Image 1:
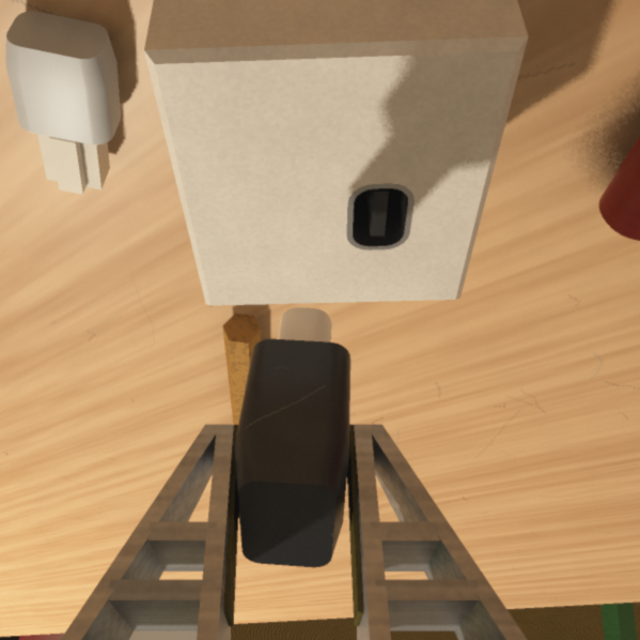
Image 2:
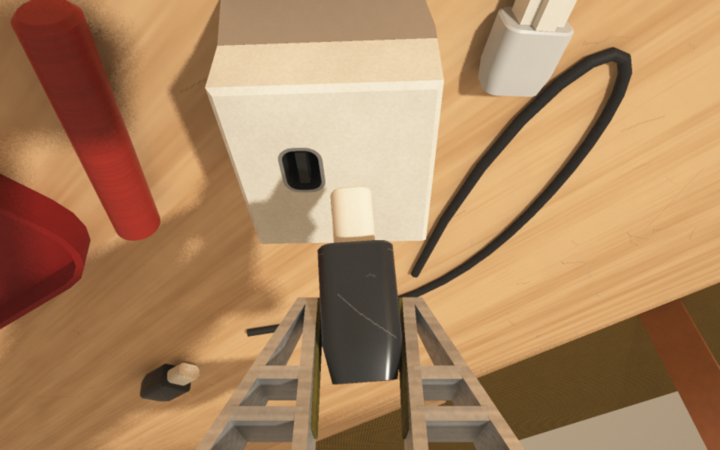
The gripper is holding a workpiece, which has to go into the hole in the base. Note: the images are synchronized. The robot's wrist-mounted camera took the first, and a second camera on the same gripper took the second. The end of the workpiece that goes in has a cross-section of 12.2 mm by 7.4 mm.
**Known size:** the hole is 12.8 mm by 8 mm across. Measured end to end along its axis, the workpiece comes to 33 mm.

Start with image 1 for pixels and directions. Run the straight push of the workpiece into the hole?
No. Swing the workpiece's back end 3° right and 19° to the far side, pivoting on its tip. Twist it 2° counterclockwise, as seen from its back end. Shift the workpiece 11.9 mm right and 8.3 mm to the near side. Then push it straight in.

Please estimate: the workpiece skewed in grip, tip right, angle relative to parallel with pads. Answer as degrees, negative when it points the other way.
4
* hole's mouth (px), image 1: x=379, y=218
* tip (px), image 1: x=305, y=339
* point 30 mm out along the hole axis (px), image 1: x=395, y=395
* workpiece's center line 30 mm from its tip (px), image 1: x=289, y=501
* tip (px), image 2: x=350, y=198
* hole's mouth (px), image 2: x=302, y=171
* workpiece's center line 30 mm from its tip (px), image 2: x=362, y=361
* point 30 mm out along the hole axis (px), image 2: x=291, y=288
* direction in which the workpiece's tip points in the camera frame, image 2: [-0.07, -0.95, 0.31]
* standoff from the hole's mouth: 15.7 mm
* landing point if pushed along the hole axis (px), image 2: x=351, y=140
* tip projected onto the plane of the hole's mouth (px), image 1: x=304, y=257

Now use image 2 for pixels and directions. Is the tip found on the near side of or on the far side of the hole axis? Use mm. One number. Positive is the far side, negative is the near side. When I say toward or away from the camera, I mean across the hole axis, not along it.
-10.3

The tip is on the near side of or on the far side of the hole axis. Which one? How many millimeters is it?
near side, 10.3 mm
